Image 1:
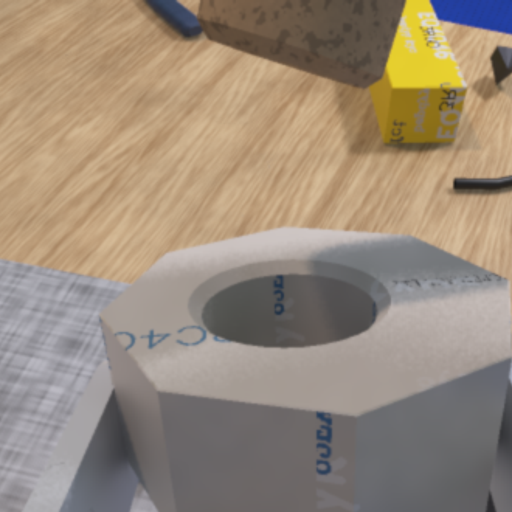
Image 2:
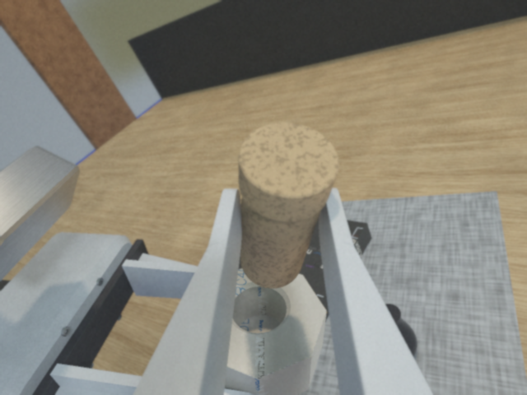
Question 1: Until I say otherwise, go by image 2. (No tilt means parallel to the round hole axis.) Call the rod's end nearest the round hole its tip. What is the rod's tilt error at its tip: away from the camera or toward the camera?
The tip is off by 19° away from the camera.
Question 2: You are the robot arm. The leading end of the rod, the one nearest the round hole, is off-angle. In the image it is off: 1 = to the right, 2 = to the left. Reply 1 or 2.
2
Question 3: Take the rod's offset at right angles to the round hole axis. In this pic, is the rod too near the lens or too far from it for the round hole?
Too near
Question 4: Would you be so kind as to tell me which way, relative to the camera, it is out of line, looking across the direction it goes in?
Toward the camera
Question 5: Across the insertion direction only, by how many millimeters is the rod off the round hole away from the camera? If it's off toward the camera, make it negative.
-2 mm
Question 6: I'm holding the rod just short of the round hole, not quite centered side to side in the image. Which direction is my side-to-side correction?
Leftward.
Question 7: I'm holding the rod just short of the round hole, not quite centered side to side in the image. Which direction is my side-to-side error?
Rightward.
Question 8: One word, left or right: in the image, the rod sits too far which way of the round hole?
right
